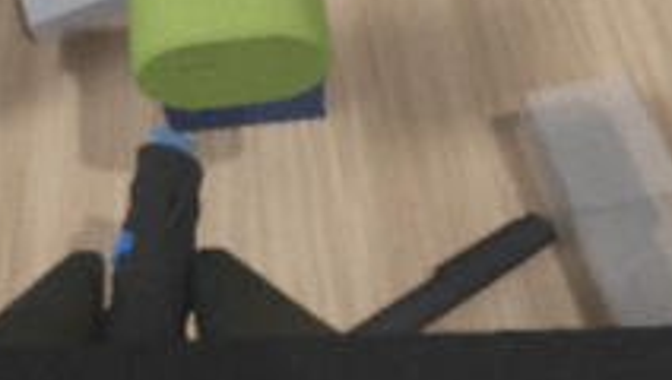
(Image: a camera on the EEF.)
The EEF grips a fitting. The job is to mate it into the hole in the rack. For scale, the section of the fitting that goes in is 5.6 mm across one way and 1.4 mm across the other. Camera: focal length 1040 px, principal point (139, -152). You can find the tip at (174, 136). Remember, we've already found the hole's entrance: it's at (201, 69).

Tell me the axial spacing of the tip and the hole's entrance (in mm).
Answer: 11.2 mm
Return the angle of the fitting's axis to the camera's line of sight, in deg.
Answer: 32 degrees
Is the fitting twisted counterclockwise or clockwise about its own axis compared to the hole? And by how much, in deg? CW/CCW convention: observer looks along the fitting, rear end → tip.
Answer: Can't tell exactly from this view: probably between 51 degrees clockwise and 17 degrees clockwise. A closer look or another angle would help.
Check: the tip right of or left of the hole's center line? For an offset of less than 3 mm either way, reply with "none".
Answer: Left
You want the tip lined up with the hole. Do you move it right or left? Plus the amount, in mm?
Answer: Right, 4.2 mm
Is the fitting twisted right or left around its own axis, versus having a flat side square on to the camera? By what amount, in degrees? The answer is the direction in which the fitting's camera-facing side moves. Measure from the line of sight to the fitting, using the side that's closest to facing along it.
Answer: Hard to tell from this view: probably between 5 degrees right and 39 degrees right. A closer look or another angle would help.
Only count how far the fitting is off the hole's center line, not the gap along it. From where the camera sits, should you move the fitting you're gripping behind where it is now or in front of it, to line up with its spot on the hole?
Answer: Behind
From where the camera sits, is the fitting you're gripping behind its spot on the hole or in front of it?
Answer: In front
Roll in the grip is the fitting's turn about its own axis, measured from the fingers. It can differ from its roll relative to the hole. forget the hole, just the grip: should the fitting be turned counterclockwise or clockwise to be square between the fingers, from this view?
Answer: counterclockwise
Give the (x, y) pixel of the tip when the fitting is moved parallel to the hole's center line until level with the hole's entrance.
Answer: (168, 57)
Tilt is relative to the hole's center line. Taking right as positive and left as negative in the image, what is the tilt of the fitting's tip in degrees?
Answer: 6°
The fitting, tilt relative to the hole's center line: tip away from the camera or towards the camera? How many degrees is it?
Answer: Away, 33 degrees
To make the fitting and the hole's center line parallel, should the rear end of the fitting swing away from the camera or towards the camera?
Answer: Away
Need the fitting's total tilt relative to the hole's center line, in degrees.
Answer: 33 degrees
